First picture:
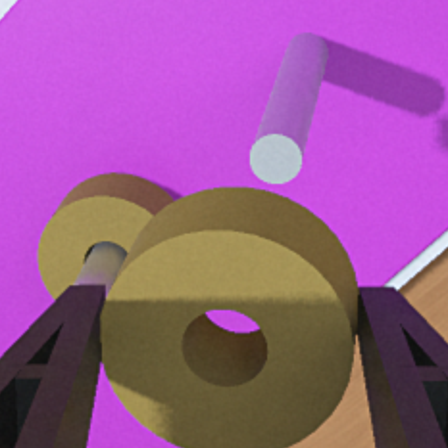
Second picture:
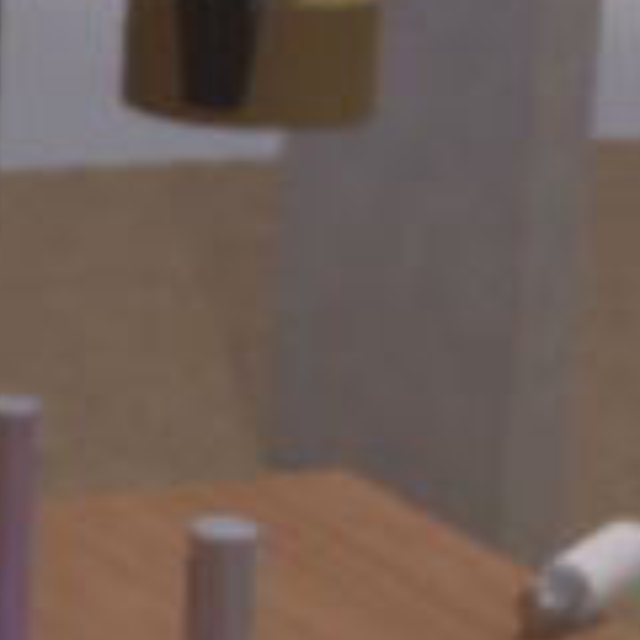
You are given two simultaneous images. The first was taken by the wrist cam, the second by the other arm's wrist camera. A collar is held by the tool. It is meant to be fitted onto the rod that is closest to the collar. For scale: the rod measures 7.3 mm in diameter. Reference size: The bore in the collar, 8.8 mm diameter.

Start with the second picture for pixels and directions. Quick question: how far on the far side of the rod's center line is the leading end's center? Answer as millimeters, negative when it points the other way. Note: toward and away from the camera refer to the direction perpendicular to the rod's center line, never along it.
-0.5
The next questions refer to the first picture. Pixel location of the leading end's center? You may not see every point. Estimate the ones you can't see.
[239, 296]
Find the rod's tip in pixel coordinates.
[275, 159]
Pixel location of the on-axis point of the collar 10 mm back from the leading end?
[227, 337]
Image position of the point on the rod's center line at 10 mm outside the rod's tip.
[268, 184]
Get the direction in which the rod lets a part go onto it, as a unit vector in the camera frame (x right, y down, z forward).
[0.14, -0.42, 0.90]
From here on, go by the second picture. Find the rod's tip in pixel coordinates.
[224, 528]
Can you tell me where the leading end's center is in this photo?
[247, 107]
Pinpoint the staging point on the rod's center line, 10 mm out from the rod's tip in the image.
[229, 436]
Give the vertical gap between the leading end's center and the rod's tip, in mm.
44.7
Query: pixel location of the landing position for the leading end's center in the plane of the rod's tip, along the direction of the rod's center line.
[223, 529]
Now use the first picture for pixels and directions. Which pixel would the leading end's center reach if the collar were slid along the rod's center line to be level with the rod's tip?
[279, 159]
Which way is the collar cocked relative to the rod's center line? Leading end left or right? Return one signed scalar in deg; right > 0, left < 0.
0.0
